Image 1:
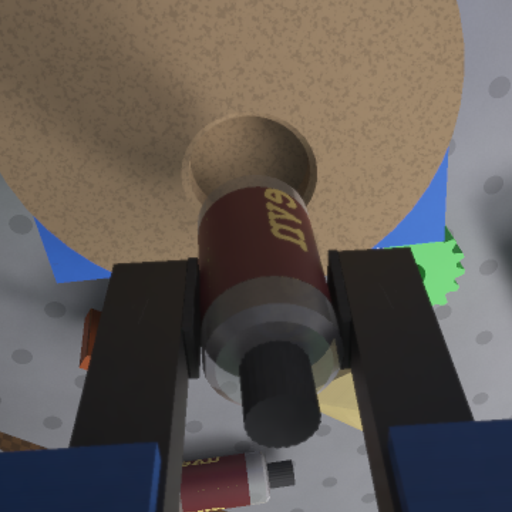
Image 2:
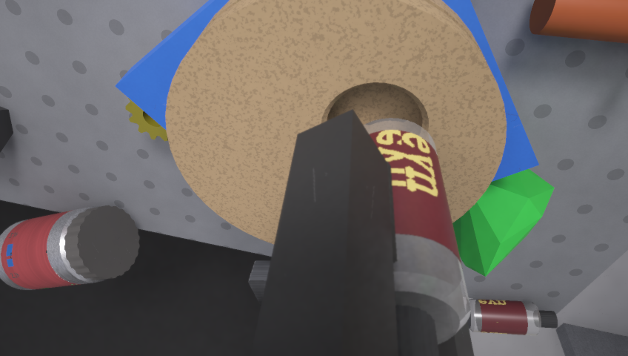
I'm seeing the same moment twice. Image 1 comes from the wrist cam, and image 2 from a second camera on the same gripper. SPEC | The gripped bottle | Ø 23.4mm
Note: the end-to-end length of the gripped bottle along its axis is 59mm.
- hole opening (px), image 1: (249, 176)
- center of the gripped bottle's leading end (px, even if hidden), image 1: (252, 219)
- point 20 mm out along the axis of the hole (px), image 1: (251, 222)
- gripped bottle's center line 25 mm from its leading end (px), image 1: (263, 289)
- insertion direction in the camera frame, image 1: [-0.06, -0.60, 0.80]
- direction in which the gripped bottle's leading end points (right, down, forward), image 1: [-0.12, -0.60, 0.79]
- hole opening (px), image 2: (373, 129)
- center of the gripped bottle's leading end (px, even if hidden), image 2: (388, 152)
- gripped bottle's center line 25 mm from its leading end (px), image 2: (392, 225)
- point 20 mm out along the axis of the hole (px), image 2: (375, 178)
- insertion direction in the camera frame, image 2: [0.09, -0.70, 0.71]
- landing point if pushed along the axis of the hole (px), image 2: (385, 124)
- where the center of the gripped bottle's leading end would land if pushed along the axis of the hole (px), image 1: (251, 192)
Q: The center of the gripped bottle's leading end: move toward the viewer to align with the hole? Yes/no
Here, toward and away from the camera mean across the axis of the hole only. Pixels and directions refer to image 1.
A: yes
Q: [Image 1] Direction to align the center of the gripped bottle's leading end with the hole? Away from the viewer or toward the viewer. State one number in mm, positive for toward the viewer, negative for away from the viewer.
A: 4
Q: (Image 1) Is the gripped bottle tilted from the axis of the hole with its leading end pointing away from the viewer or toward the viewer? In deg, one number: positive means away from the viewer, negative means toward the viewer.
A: -1
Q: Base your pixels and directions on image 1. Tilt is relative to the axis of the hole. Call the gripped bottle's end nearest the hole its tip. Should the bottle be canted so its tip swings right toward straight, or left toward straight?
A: Right
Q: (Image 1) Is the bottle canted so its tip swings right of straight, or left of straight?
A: Left
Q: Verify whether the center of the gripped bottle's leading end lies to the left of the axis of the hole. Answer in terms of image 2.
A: no
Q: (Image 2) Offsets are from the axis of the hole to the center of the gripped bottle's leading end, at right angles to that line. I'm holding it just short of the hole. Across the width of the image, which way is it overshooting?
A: To the right.
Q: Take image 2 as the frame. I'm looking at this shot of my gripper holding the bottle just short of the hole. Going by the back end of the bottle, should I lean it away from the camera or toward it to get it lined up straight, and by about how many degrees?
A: Away from the camera, 3°
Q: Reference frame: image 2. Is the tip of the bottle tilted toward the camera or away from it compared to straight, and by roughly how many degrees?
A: Away from the camera, 3°
